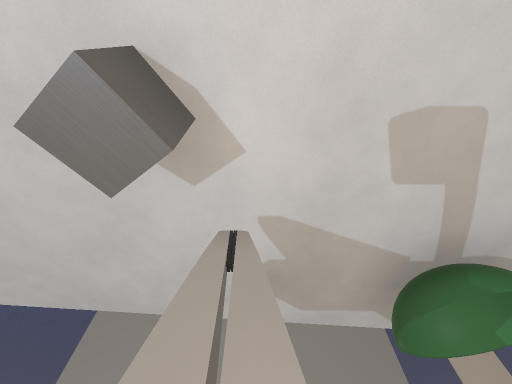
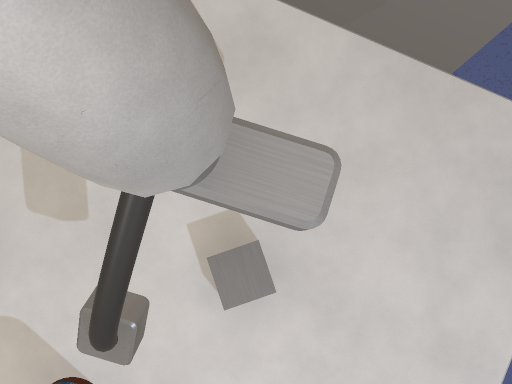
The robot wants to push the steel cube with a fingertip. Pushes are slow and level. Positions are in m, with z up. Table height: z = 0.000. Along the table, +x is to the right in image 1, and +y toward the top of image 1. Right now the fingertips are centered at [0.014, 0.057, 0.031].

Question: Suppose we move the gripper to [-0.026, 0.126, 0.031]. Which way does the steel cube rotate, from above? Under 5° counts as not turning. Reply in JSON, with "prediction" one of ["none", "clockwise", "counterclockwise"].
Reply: {"prediction": "counterclockwise"}

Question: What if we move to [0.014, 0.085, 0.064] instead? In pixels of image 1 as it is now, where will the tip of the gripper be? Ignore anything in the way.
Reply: [222, 244]

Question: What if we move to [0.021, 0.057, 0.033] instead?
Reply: [246, 237]

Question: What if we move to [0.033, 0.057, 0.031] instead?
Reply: [268, 234]

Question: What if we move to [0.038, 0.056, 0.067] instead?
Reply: [285, 296]

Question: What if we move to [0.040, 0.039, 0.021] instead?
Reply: [278, 242]

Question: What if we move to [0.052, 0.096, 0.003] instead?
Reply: [303, 148]
